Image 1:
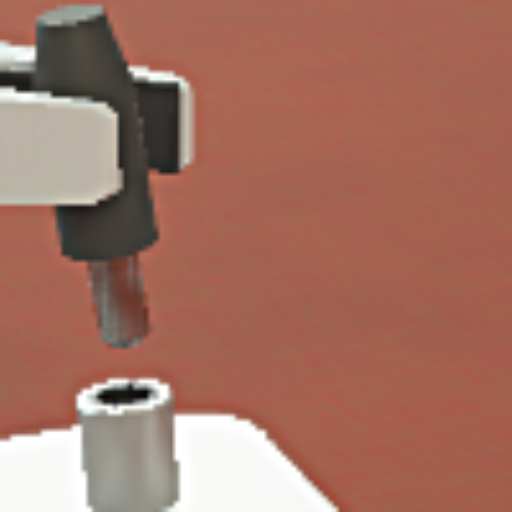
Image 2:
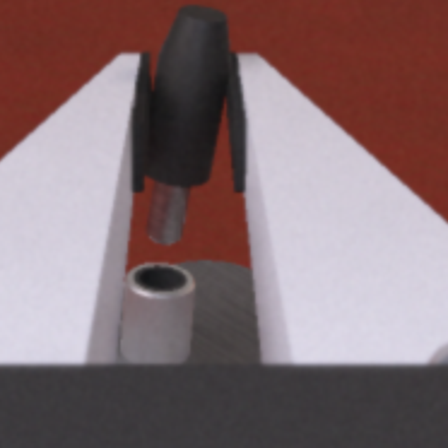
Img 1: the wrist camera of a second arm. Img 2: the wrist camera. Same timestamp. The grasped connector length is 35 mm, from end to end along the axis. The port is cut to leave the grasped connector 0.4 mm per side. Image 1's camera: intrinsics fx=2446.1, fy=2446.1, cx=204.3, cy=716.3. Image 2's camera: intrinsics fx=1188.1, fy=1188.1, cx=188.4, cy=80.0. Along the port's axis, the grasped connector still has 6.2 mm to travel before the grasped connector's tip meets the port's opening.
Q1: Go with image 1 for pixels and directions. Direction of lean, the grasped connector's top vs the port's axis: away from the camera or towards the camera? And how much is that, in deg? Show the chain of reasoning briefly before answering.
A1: If it were straight, the grasped connector would be seen about 72° from end-on
It's seen about 68° from end-on
Its top leans 72 - 68 = 4° towards the camera, so its tip points away from the camera
Final answer: towards, 4 degrees

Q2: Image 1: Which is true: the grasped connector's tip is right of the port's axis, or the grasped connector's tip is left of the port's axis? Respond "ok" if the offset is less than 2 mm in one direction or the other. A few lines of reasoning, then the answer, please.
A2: Tip at (126, 340), port at (124, 395)
Gap along the axis ≈ 6.2 mm
Pushed straight in, it lands at (131, 396)
Its miss has a component of 7.3 px right
Scale that way ≈ 9.25 px/mm
Offset = 7.3 / 9.25 = 0.8 mm
Final answer: ok

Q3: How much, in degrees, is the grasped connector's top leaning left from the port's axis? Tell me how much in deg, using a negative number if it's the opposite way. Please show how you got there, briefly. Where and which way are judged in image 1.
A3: Tip at (126, 340)
30 mm back along its center line: (78, 64)
If it were straight, that would be at (102, 57)
The difference has a component of 23.7 px left
At about 9.91 px/mm, that's 23.7 / 9.91 = 2.4 mm
Its top leans asin(2.4 / 30) = 5° that way, so its tip points right
Final answer: 5

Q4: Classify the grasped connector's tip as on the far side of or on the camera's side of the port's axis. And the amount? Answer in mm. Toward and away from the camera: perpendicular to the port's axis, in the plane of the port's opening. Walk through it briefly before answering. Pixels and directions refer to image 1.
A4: Image 1: tip at (126, 340), port at (124, 395)
Image 2: tip at (163, 237), port at (160, 278)
Let g be the gap along the axis, d the offset away from image 1's camera, and s the offset to the right in image 1
s ≈ 0.8 mm
In image 1 it looks 5.8 mm out along the axis: 0.94 g + 0.33 d = 5.8
In image 2 it looks 0.0 mm across the axis (right is positive): -0.87 d - 0.5 s = 0.0
Solving: g = 6.3 mm, d = -0.5 mm
Final answer: camera's side, 0.5 mm
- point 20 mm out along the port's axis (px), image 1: (108, 213)
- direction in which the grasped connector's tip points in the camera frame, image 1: [0.14, 0.85, 0.51]
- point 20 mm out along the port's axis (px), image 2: (169, 153)
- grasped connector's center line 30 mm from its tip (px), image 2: (197, 47)
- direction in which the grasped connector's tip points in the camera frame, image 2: [-0.17, 0.92, 0.35]
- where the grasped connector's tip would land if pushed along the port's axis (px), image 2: (160, 275)

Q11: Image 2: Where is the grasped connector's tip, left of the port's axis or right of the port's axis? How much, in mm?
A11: 0.0 mm
